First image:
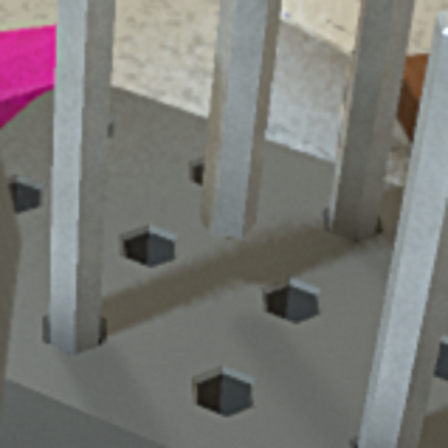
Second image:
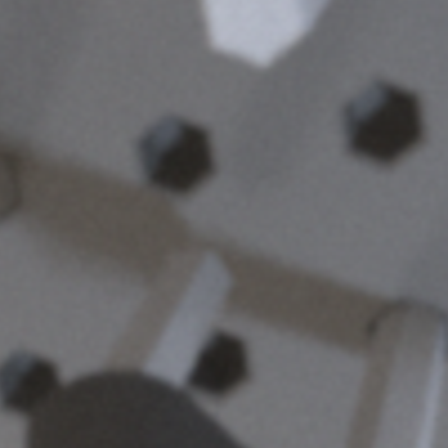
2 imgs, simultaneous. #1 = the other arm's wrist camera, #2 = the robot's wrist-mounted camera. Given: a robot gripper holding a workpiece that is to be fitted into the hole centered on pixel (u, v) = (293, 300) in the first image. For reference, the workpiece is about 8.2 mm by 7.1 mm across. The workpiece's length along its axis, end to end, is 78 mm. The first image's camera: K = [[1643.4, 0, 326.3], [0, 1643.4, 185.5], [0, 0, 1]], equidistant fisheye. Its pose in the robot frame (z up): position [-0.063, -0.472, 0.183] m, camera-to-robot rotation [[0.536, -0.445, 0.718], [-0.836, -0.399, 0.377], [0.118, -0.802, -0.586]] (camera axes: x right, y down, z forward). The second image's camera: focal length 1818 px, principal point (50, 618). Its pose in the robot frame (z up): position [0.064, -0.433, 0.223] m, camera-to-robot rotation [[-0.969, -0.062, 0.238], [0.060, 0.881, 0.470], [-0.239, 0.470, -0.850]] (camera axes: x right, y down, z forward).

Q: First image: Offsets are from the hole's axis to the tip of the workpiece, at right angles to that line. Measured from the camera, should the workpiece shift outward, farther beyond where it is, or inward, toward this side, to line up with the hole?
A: Inward

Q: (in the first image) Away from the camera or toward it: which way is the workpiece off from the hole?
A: away

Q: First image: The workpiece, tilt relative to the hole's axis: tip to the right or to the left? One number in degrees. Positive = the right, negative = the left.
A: 0

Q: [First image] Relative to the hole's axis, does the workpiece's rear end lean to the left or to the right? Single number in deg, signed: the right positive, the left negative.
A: 0

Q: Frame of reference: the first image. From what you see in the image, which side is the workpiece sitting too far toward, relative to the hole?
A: The left
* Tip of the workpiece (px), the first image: (227, 224)
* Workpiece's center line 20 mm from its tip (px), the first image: (239, 110)
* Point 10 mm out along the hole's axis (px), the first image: (300, 247)
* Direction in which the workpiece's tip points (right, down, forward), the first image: [-0.12, 0.80, 0.59]
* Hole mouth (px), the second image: (174, 157)
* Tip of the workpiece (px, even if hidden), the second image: (195, 280)
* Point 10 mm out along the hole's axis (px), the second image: (157, 181)
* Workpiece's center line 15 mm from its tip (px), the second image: (170, 327)
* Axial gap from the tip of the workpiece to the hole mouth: 11.4 mm
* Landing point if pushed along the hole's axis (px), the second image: (213, 249)
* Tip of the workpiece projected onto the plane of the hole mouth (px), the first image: (221, 284)

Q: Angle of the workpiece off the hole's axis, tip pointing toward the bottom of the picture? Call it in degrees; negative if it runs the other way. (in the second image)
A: 0

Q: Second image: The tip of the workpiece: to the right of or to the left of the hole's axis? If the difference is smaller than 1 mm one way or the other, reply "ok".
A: Right
